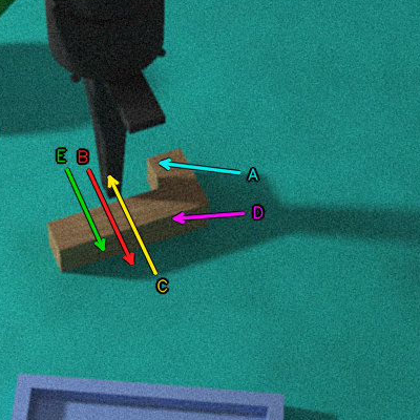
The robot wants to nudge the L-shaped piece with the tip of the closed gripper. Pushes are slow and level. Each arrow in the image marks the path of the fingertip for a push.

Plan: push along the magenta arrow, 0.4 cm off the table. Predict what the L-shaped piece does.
It slides along with almost no turn.
